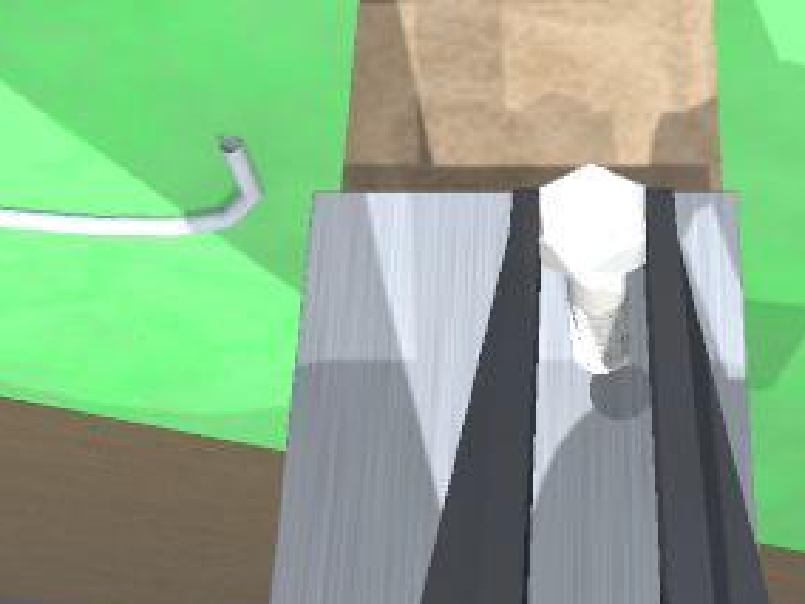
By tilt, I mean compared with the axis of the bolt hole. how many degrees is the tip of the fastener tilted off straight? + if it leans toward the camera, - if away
+2.6°

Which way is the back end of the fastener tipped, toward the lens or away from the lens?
Away from the lens

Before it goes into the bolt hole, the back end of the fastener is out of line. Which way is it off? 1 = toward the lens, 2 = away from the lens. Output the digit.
2

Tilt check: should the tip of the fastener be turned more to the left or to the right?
left

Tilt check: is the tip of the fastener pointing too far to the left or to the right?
right

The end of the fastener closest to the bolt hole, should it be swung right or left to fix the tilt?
It should be swung left.

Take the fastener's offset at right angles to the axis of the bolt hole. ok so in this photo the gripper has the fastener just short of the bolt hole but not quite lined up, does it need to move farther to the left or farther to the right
farther to the right

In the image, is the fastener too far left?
Yes

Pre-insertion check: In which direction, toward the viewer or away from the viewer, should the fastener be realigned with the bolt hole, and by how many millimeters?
Toward the viewer, 3.2 mm

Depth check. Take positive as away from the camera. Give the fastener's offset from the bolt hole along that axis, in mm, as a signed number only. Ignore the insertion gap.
+3.2
